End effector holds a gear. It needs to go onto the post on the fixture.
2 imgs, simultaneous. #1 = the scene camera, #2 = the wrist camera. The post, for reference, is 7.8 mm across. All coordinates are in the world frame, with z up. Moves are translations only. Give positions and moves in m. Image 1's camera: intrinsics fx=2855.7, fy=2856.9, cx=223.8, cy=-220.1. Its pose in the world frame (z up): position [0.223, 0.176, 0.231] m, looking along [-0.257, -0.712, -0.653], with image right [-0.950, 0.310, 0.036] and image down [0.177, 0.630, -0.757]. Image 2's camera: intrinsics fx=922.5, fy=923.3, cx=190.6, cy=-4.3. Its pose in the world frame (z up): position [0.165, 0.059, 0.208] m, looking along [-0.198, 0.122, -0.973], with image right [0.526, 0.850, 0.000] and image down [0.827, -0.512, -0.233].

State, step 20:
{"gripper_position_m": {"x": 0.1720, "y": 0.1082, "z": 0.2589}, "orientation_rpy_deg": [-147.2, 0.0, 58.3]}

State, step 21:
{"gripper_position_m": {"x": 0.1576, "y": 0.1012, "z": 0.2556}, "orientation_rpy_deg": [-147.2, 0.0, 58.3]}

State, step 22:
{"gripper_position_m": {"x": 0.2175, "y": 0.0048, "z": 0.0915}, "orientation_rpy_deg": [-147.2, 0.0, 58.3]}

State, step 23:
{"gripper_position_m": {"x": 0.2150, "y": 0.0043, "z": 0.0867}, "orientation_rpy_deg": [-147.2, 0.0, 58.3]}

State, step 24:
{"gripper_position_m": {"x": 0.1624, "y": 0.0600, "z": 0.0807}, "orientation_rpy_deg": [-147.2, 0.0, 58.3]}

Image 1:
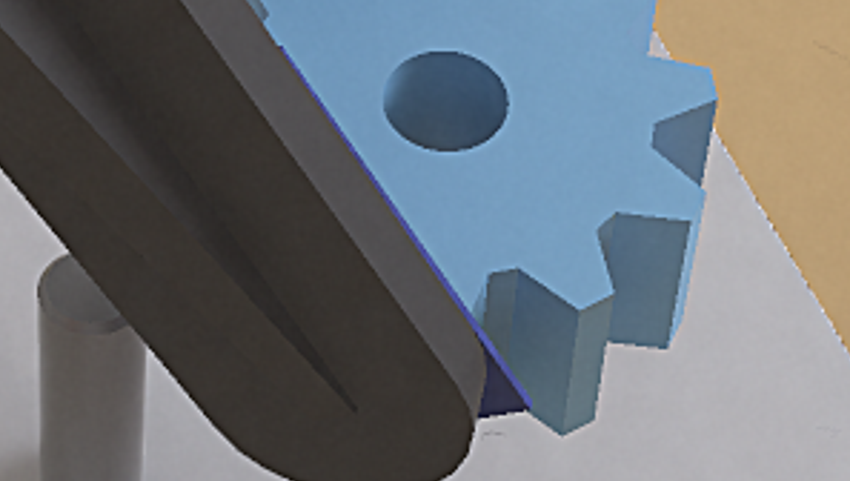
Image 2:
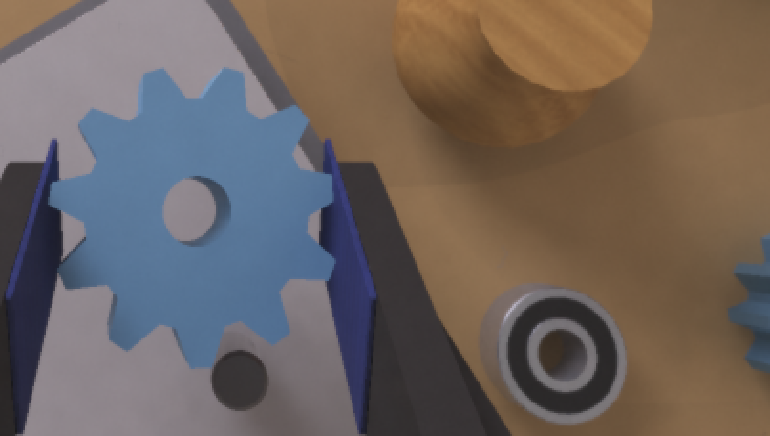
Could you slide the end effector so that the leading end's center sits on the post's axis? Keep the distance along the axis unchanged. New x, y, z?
{"x": 0.1856, "y": 0.0544, "z": 0.0807}
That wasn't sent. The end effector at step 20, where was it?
{"x": 0.1720, "y": 0.1082, "z": 0.2589}
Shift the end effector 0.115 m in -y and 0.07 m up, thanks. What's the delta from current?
{"x": 0.0000, "y": -0.1150, "z": 0.0700}
